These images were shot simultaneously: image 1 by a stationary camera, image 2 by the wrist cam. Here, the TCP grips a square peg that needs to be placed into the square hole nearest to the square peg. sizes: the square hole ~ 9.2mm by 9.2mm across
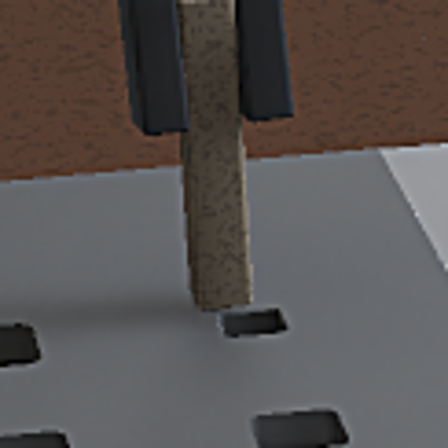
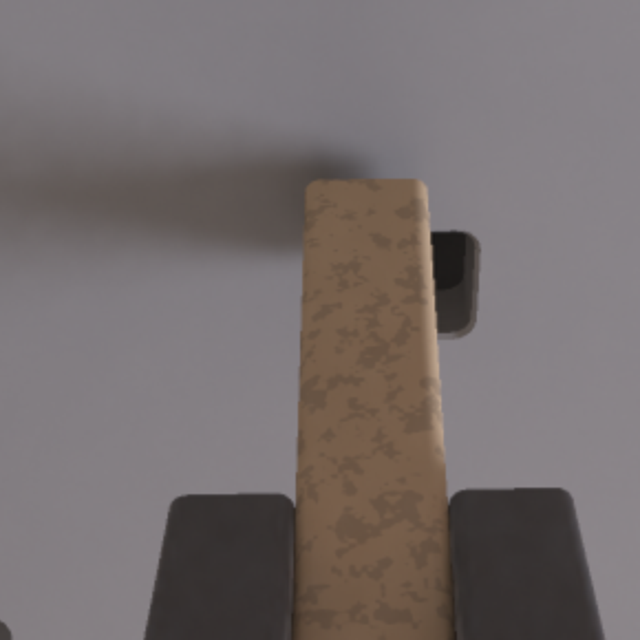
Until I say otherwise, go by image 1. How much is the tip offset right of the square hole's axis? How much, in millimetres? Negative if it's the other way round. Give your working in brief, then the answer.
Tip at [221, 297], square hole at [251, 322]
Gap along the axis ≈ 1.6 mm
Pushed straight in, it lands at [221, 307]
Its miss has a component of 29.5 px left
Scale that way ≈ 6.65 px/mm
Offset = 29.5 / 6.65 = 4.4 mm
Final answer: -4.4
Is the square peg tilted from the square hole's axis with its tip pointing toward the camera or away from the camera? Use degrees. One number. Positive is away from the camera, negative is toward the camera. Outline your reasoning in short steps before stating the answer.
Tip at [221, 297]
30 mm back along its center line: [209, 117]
If it were straight, that would be at [214, 110]
The difference has a component of 6.0 px toward the camera
At about 2.32 px/mm, that's 6.0 / 2.32 = 2.6 mm
Its back end leans asin(2.6 / 30) = 5° that way, so its tip points away from the camera
Final answer: 5
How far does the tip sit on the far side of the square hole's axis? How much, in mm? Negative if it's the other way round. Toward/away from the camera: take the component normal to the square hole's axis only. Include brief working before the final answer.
Image 1: tip at [221, 297], square hole at [251, 322]
Image 2: tip at [366, 222], square hole at [411, 286]
Let g be the gap along the axis, d the offset away from image 1's camera, and s the offset to the right in image 1
s ≈ -4.4 mm
In image 1 it looks 3.9 mm out along the axis: 0.92 g + 0.39 d = 3.9
In image 2 it looks -4.9 mm out along the axis: 0.59 g - 0.78 d + 0.22 s = -4.9
Solving: g = 1.6 mm, d = 6.2 mm
Final answer: 6.2
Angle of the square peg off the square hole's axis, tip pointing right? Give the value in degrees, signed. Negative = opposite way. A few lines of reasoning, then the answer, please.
Tip at [221, 297]
30 mm back along its center line: [209, 117]
If it were straight, that would be at [214, 110]
The difference has a component of 4.9 px left
At about 6.75 px/mm, that's 4.9 / 6.75 = 0.7 mm
Its back end leans asin(0.7 / 30) = 1° that way, so its tip points right
Final answer: 1
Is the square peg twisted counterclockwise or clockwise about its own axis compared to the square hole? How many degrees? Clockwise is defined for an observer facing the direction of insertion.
counterclockwise, 2°
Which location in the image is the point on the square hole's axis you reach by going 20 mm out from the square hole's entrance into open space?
[247, 198]
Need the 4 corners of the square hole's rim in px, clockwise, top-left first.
[216, 313], [276, 308], [287, 331], [226, 337]
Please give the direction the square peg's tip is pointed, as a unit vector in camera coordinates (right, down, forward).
[0.06, 0.89, 0.44]
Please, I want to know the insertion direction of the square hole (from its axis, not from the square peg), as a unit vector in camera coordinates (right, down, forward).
[0.04, 0.93, 0.36]
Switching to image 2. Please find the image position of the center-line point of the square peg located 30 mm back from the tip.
[372, 554]
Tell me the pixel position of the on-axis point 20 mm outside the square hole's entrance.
[433, 471]
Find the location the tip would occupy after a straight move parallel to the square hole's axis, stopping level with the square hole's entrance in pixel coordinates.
[365, 209]
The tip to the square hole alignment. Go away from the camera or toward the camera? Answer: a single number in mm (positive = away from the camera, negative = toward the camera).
7.2
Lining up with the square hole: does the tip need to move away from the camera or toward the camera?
away
